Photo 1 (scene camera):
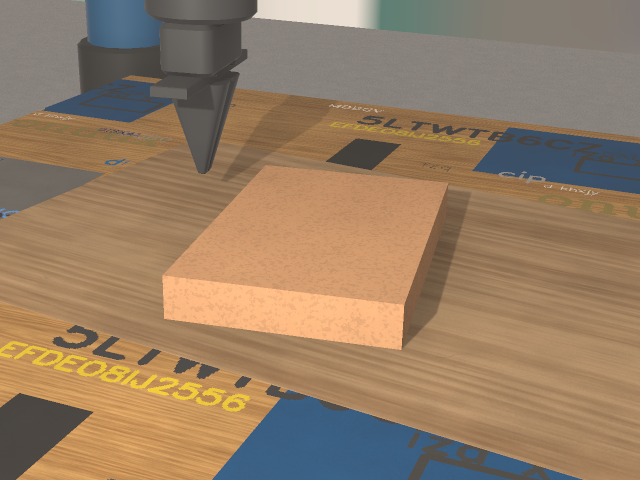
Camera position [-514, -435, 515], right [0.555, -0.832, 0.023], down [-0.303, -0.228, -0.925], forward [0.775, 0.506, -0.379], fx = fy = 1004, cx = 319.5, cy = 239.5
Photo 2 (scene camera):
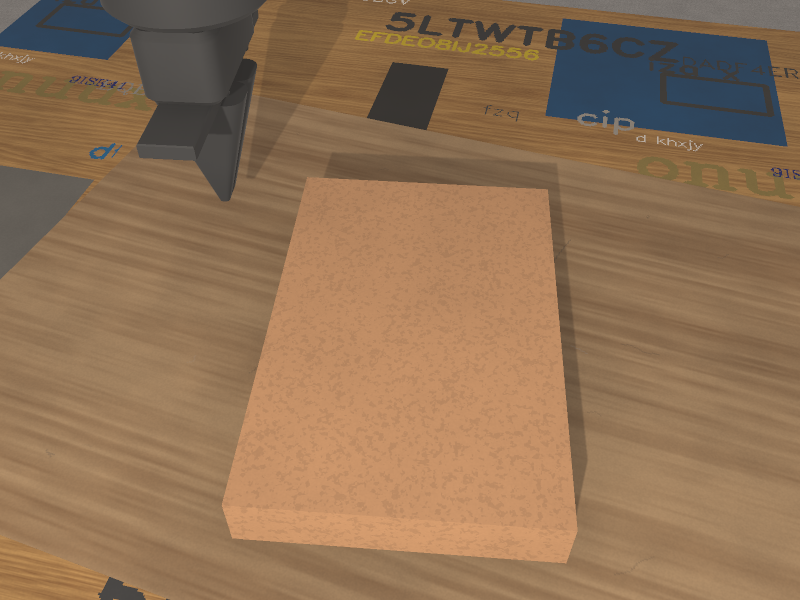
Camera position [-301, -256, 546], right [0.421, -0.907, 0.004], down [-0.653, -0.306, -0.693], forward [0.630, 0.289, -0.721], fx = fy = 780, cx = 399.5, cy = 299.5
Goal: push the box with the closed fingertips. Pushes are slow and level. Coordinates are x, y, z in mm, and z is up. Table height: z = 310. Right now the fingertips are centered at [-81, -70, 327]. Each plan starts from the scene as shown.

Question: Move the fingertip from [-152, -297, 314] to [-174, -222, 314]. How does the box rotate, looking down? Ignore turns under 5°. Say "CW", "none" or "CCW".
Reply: CW

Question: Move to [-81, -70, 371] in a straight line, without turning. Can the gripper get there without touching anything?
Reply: Yes

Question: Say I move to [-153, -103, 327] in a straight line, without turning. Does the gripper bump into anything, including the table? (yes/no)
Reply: no

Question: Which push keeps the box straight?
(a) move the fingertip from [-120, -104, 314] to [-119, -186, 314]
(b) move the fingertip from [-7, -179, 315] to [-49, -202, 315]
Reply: (a)

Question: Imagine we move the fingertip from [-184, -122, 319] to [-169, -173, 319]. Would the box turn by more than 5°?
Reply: Yes

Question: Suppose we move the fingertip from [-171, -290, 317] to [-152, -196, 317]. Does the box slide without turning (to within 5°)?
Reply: No.

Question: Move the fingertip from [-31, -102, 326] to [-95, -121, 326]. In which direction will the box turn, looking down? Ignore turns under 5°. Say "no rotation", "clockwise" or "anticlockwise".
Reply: anticlockwise

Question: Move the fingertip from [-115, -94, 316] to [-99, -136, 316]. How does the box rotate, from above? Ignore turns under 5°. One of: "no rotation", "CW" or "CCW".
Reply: CW

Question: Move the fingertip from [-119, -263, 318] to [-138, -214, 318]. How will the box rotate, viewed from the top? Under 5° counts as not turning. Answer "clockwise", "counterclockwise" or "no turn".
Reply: clockwise

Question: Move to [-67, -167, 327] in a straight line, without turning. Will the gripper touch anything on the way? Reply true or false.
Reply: true

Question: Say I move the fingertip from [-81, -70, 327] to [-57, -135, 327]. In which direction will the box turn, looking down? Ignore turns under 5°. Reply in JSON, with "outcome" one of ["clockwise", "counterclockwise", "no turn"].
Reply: {"outcome": "clockwise"}

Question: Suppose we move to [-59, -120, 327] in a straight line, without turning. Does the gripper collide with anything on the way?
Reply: Yes.
